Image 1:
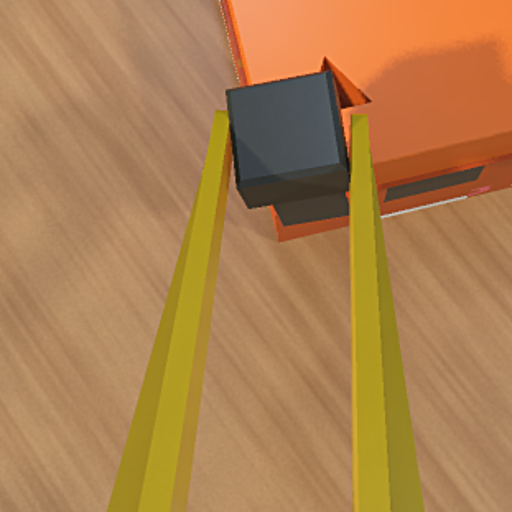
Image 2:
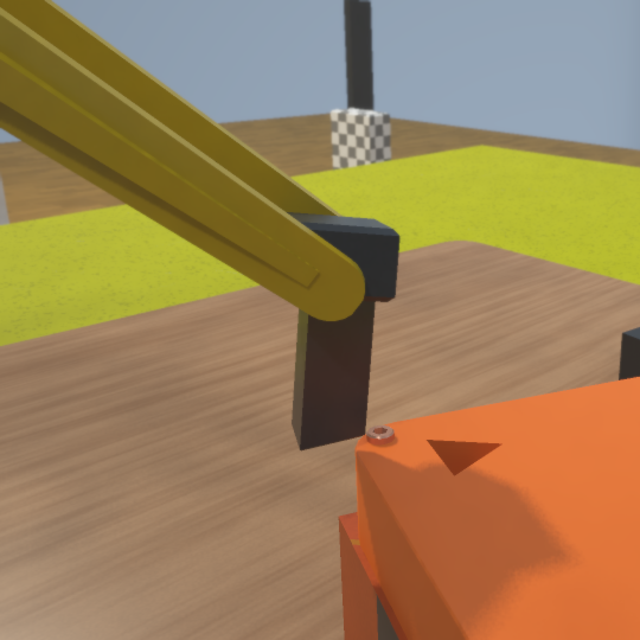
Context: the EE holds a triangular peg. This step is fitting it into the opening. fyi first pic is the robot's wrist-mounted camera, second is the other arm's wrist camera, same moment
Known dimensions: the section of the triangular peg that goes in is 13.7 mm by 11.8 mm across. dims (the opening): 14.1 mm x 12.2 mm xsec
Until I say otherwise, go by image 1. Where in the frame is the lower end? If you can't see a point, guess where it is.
(315, 202)
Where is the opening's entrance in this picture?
(334, 91)
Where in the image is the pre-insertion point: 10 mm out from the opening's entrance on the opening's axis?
(335, 74)
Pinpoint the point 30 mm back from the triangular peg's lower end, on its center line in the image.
(291, 144)
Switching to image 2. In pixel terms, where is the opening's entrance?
(461, 452)
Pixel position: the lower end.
(319, 437)
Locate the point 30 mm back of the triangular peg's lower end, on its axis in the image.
(330, 266)
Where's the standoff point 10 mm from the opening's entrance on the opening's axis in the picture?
(461, 401)
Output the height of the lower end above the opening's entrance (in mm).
3 mm
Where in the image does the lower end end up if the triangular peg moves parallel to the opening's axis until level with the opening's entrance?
(320, 453)
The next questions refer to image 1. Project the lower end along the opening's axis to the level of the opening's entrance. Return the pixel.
(315, 206)
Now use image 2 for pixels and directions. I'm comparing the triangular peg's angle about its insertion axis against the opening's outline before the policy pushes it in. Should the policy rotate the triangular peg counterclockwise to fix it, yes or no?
Yes.
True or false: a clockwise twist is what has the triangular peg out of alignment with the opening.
True
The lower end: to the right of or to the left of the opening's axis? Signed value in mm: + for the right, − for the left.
-24
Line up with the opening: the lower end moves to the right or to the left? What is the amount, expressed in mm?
Right, 24 mm
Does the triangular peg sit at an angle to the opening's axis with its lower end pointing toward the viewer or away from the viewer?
Toward
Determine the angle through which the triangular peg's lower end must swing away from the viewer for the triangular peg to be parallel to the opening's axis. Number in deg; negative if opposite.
9
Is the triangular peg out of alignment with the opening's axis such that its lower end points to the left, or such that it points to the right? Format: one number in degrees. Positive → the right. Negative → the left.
-6
